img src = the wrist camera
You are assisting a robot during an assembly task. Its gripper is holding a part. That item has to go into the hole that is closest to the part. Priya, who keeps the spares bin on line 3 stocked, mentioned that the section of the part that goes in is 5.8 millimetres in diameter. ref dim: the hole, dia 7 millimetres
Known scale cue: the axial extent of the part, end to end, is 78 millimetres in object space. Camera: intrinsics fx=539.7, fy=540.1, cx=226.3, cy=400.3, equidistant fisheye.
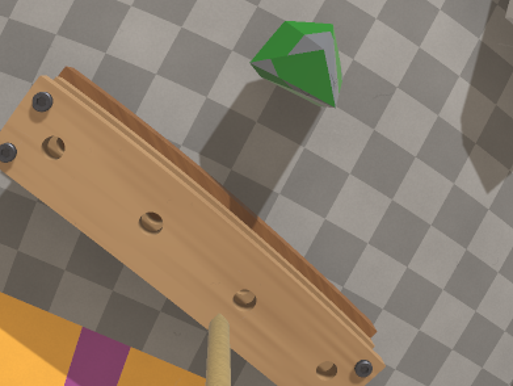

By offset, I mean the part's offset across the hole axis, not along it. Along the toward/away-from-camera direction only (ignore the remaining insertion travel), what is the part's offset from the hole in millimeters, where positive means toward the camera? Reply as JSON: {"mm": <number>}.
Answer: {"mm": -3.4}
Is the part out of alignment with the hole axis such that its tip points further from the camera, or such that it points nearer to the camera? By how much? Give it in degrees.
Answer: 0.0°
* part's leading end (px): (219, 314)
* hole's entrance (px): (244, 300)
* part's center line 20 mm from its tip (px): (218, 343)
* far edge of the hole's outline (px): (244, 311)
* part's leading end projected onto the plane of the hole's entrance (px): (219, 312)
